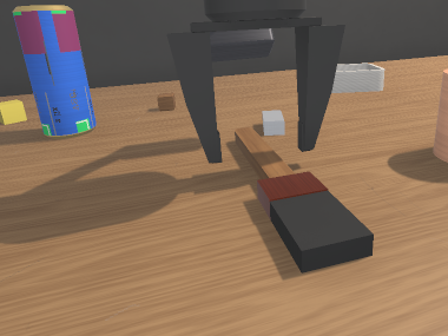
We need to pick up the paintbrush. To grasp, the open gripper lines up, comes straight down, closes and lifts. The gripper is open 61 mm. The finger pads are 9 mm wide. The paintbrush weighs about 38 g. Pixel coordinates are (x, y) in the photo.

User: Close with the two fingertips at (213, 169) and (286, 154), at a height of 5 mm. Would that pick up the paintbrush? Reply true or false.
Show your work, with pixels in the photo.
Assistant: Way in: clear.
The fingers overlap it by 7 mm from their tips.
Width at the pads: 17 mm
Once gripped, the pads press on it head-on.
Weight: about 38 g
Center of mass: (280, 180), 41 mm horizontally from the middle of where it's gripped
The pads can hold that.
Answer: true
